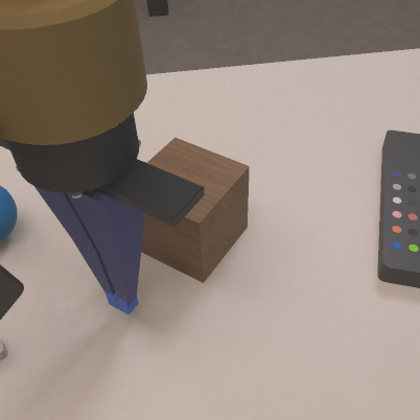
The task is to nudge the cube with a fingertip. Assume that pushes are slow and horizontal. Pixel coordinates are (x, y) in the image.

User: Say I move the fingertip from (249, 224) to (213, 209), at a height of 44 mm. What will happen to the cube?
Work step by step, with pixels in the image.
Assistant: In the image, it goes mostly left.
The center of mass is at (189, 209). Projected to the push's height, it's at (188, 197).
The push's line passes through the center of mass.
Pushing left, through the center of mass, slides it with almost no turn.
Answer: It slides along with almost no turn.
